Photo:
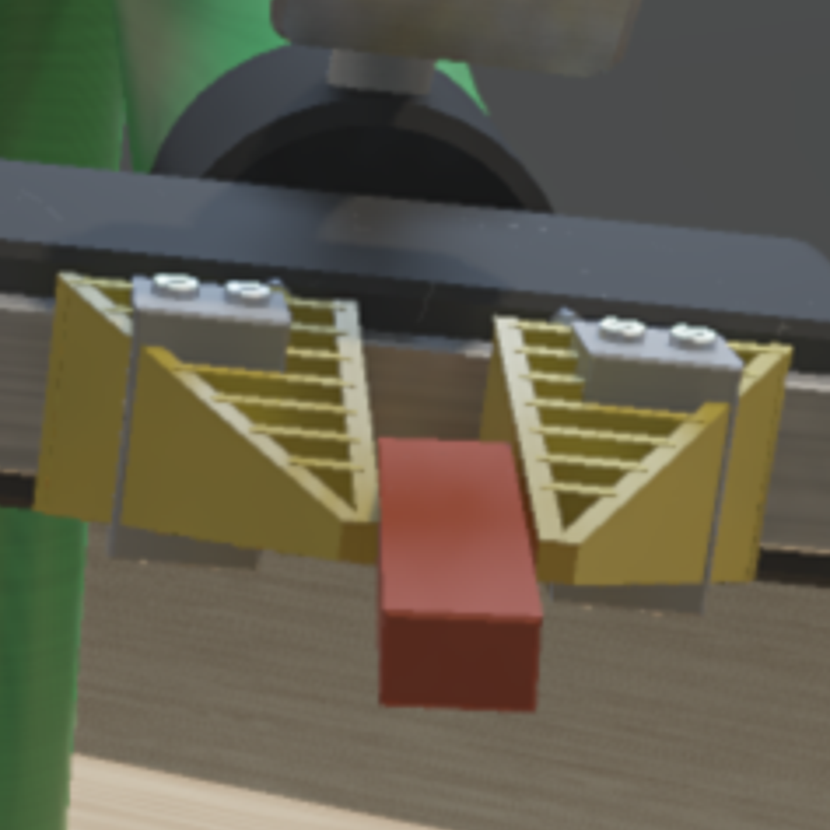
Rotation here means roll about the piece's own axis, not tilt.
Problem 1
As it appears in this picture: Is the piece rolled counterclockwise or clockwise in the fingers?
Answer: Counterclockwise
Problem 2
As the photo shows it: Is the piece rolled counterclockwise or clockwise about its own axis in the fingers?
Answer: Counterclockwise
